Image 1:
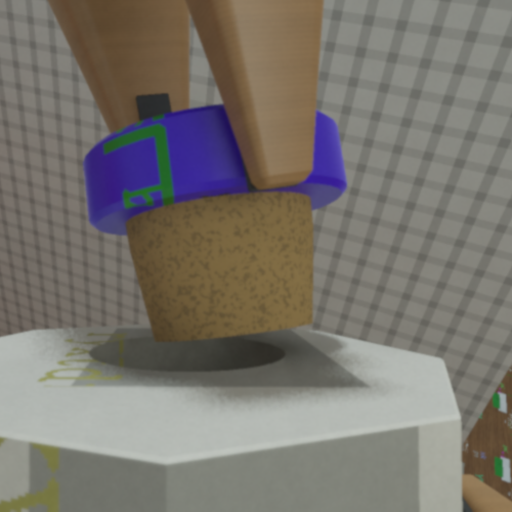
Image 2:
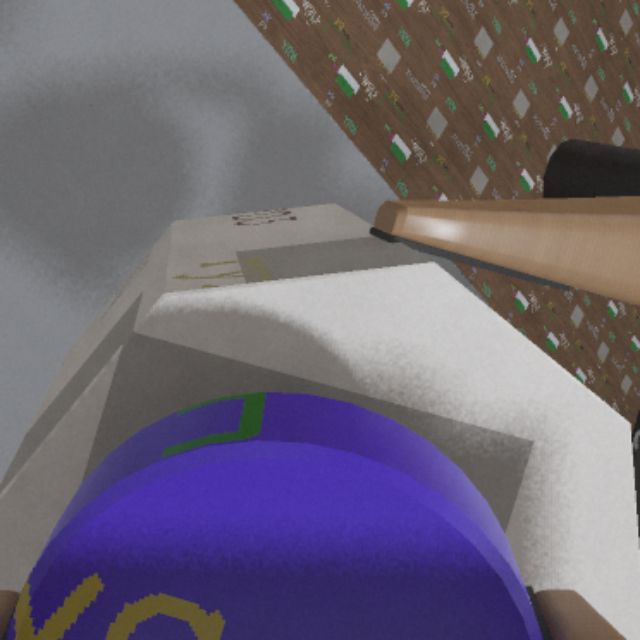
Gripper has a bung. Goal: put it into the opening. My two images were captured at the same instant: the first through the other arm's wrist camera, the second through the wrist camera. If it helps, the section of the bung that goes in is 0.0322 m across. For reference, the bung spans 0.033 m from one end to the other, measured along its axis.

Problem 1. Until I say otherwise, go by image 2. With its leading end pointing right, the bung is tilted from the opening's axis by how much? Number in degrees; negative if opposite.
+9

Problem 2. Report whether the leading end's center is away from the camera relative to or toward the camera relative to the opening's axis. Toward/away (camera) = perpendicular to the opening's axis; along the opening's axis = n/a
toward

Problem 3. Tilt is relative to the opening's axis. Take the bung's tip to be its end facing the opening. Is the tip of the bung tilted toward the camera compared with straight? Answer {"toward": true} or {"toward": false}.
{"toward": true}

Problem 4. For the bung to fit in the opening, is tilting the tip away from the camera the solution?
Yes
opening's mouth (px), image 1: [186, 350]
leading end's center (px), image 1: [232, 331]
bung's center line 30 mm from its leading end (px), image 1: [210, 163]
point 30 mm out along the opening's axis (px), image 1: [186, 171]
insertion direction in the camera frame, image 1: [0.00, 1.00, -0.03]
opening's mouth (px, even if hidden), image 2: [288, 566]
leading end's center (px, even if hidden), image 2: [287, 506]
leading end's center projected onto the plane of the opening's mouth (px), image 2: [284, 497]
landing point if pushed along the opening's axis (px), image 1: [232, 347]

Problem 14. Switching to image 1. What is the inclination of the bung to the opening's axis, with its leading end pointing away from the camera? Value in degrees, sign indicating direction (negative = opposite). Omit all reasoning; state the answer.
-6

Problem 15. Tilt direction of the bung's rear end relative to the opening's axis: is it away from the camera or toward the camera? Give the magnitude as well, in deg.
away, 6 degrees
